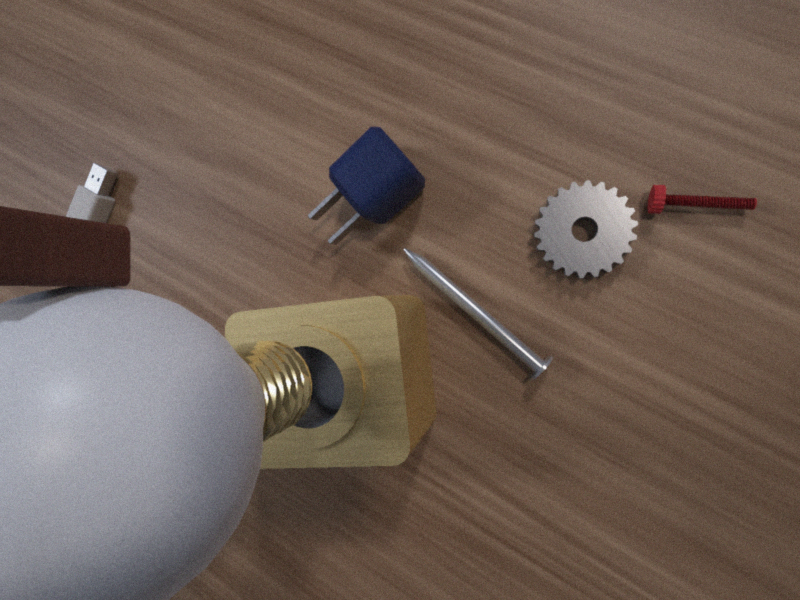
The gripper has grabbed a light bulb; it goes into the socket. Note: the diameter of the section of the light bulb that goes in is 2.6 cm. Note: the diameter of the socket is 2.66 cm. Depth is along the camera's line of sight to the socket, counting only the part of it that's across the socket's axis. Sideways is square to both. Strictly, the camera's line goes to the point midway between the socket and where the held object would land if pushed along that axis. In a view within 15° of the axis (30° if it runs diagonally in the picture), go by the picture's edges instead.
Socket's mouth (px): (305, 387)
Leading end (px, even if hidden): (272, 384)
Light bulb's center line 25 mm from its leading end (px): (217, 404)
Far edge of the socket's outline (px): (270, 400)
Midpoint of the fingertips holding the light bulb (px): (103, 444)
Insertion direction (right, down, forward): [0.26, -0.02, 0.97]
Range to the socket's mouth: 16.2 cm
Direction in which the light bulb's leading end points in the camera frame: [0.26, -0.02, 0.97]
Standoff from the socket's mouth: 20 mm
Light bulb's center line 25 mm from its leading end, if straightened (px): (217, 404)
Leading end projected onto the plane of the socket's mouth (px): (303, 373)
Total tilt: 0 degrees
